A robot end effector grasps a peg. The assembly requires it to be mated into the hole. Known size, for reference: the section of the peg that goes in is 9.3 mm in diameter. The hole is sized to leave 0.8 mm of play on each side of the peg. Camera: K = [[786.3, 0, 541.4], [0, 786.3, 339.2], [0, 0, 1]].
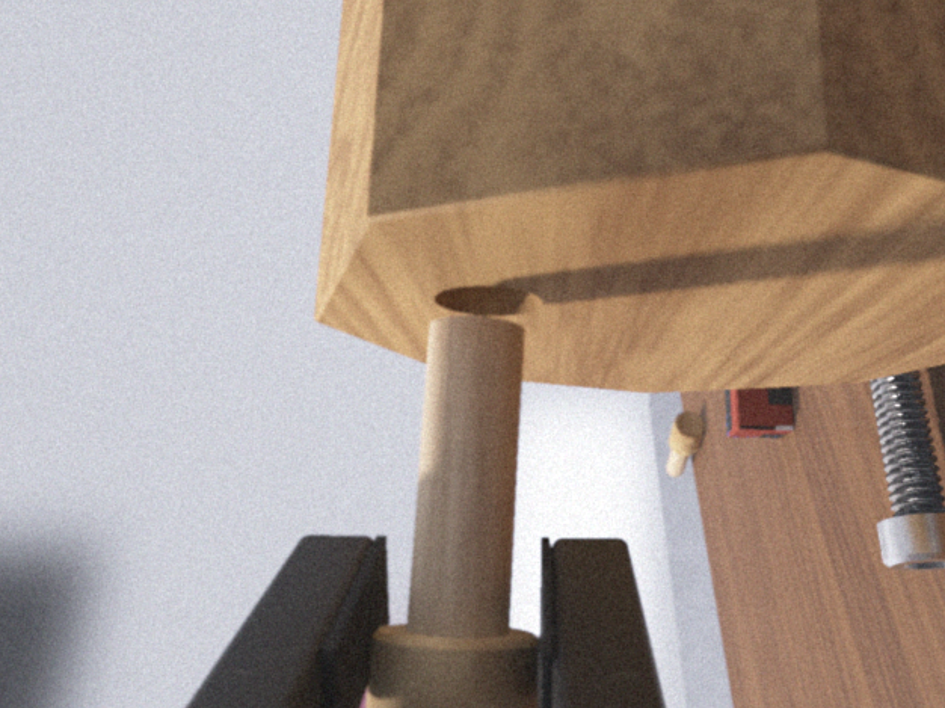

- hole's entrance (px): (488, 301)
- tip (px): (477, 328)
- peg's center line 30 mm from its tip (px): (456, 653)
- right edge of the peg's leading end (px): (524, 331)
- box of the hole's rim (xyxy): [433, 285, 541, 316]
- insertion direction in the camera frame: [0.02, -0.97, 0.24]
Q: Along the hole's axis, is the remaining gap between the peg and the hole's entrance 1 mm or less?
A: no
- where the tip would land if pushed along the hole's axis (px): (478, 298)
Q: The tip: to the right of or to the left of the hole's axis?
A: left
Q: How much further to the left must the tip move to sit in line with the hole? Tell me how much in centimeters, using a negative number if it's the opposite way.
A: -0.1
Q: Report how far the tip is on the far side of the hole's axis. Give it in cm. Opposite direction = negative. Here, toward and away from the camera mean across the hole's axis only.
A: -0.1
